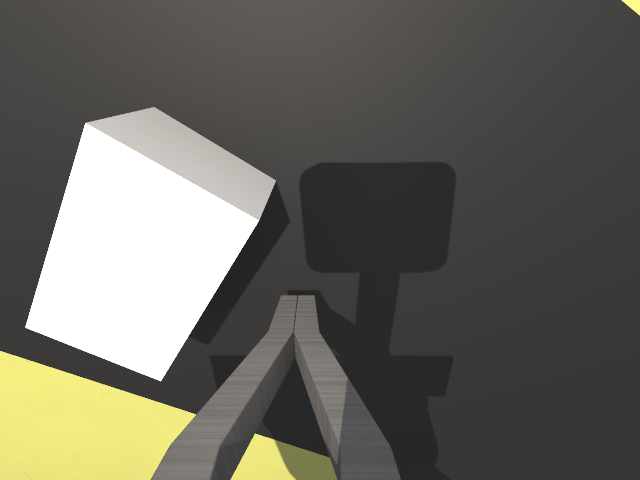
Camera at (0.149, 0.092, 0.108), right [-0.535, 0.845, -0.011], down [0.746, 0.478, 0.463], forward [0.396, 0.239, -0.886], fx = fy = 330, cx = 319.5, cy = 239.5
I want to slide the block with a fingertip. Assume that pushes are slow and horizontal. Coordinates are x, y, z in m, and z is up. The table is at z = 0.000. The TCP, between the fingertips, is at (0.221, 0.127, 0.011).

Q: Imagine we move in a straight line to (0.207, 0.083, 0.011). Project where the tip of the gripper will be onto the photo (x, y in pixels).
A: (201, 220)

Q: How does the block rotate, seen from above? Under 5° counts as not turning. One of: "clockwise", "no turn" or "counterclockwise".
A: counterclockwise

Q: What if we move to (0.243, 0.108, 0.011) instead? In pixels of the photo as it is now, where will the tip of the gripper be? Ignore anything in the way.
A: (226, 324)

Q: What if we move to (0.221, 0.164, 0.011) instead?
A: (377, 348)

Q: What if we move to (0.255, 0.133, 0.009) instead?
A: (270, 365)
